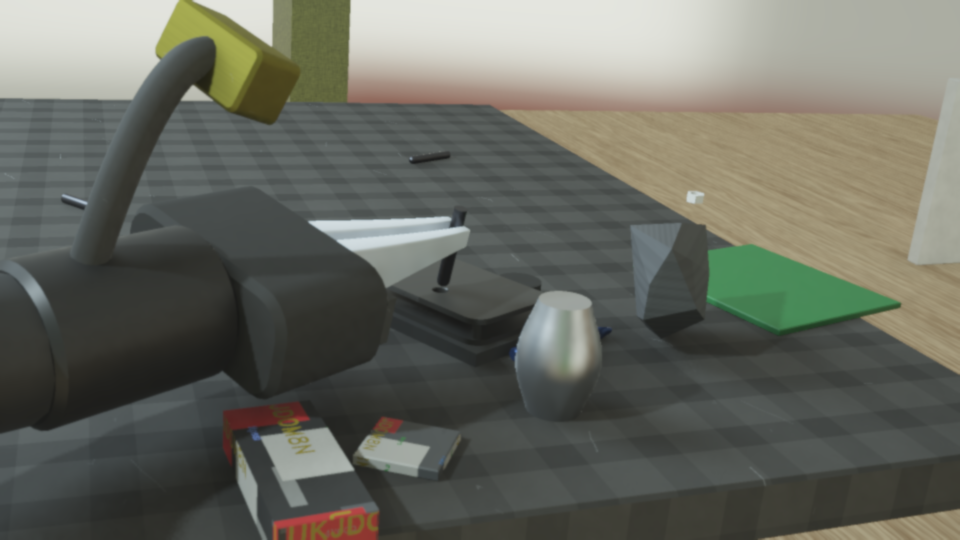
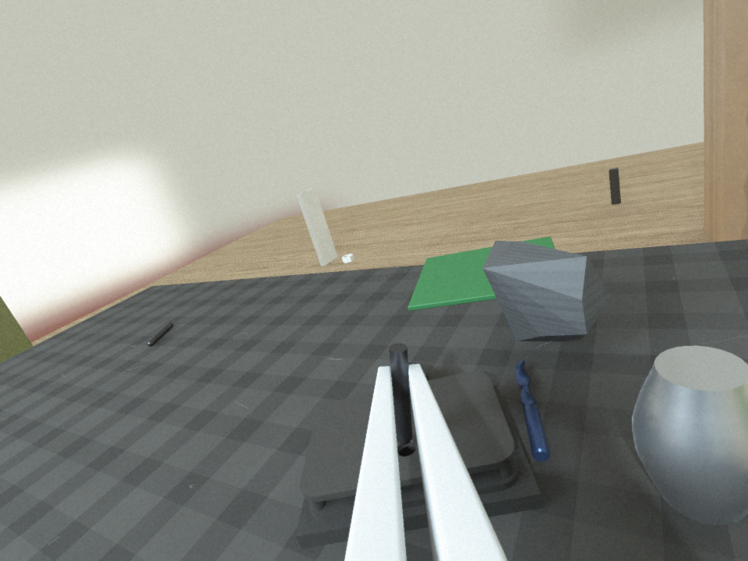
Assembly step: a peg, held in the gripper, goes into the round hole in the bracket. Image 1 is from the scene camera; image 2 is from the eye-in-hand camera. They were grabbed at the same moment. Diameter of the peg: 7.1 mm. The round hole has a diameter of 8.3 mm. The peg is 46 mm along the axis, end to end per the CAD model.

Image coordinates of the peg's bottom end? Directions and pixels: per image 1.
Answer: (442, 285)
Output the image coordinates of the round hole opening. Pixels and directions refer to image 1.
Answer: (440, 289)
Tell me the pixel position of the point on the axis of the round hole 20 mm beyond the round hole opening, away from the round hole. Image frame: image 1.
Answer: (442, 254)
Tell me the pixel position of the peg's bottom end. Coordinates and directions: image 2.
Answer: (404, 442)
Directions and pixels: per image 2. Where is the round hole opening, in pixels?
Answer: (406, 448)
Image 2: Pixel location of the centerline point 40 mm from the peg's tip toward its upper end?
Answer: (399, 360)
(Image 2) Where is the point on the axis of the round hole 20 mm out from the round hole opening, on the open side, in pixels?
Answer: (394, 410)
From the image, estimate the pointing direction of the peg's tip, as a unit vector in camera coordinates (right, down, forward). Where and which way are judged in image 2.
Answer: [0.08, 0.93, 0.35]
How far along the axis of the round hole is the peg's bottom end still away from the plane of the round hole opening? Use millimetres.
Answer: 2.1 mm
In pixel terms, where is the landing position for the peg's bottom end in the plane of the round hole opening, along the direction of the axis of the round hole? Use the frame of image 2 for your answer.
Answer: (405, 445)
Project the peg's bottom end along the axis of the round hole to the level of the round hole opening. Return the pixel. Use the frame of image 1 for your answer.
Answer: (441, 289)
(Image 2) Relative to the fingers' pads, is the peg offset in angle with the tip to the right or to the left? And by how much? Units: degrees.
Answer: 0°
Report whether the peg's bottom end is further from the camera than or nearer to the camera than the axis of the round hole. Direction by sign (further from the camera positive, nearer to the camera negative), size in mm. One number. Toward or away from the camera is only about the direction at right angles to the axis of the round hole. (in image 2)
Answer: +1.3
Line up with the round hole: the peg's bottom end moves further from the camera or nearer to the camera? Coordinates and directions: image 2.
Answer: nearer
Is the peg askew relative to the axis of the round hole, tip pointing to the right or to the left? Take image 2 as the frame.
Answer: left
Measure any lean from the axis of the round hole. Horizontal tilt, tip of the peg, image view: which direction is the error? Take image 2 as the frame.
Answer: Left
